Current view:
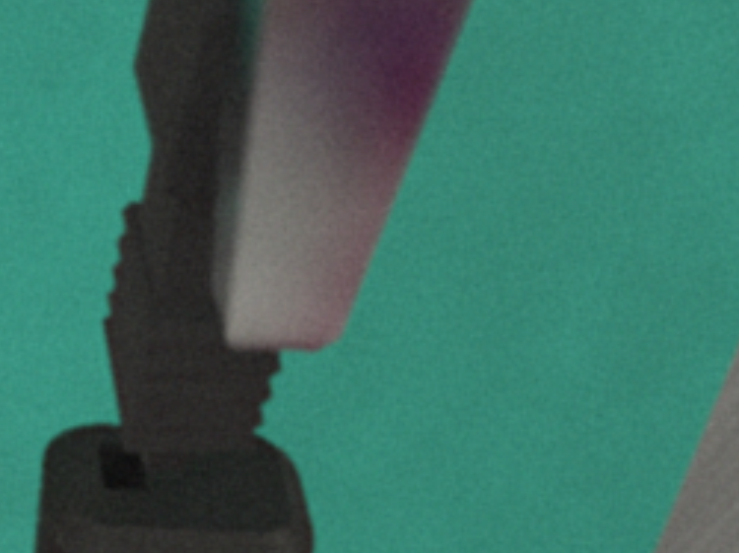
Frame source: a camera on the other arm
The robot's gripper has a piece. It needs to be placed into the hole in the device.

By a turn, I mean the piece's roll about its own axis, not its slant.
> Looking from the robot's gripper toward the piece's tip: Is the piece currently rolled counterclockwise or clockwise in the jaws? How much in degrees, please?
counterclockwise, 5.5 degrees
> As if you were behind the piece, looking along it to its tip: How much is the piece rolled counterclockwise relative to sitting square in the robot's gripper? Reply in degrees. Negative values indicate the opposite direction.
5.5
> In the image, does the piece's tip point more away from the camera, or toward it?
away
